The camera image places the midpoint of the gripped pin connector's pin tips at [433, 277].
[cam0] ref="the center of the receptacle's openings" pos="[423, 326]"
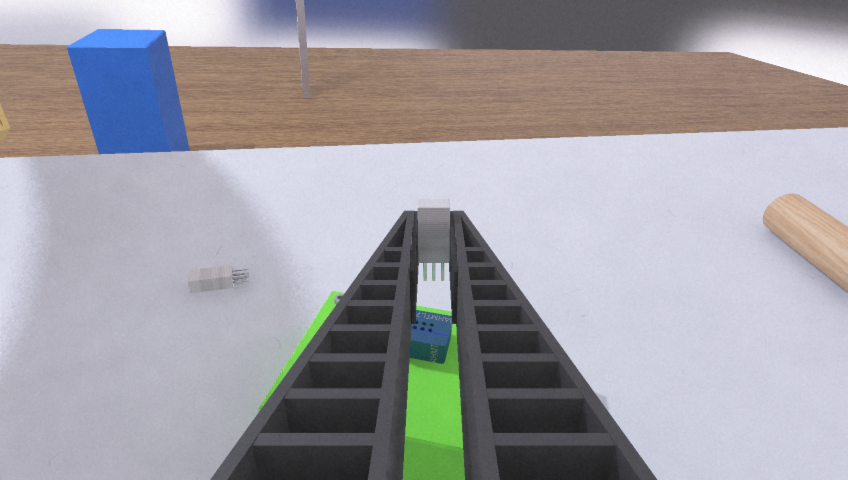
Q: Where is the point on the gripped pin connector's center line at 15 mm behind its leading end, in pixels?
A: [433, 231]
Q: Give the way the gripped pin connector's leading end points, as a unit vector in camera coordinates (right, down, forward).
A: [0.00, 0.90, 0.44]
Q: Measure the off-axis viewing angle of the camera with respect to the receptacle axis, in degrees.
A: 49
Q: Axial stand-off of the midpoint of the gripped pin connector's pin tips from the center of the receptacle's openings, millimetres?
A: 22.1 mm
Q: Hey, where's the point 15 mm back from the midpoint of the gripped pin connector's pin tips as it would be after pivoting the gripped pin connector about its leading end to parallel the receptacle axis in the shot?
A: [436, 233]
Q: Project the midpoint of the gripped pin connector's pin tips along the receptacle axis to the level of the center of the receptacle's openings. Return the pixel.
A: [429, 335]
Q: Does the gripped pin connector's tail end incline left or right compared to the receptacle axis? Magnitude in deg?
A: 3° left
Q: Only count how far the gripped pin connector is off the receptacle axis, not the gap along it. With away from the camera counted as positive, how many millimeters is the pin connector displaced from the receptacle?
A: -4.1 mm
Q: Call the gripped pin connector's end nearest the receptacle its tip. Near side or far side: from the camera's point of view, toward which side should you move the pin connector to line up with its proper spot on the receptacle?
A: Far side
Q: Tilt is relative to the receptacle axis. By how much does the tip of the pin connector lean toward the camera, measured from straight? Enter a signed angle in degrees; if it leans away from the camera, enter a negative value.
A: 4°
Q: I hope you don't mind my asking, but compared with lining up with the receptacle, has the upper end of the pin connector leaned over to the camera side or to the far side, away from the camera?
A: Far side
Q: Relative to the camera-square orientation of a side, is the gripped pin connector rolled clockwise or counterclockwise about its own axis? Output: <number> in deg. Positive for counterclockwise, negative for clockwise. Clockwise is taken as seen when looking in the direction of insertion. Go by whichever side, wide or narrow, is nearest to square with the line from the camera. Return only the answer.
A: 0
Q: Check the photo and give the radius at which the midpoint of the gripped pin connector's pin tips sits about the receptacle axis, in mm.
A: 4.6
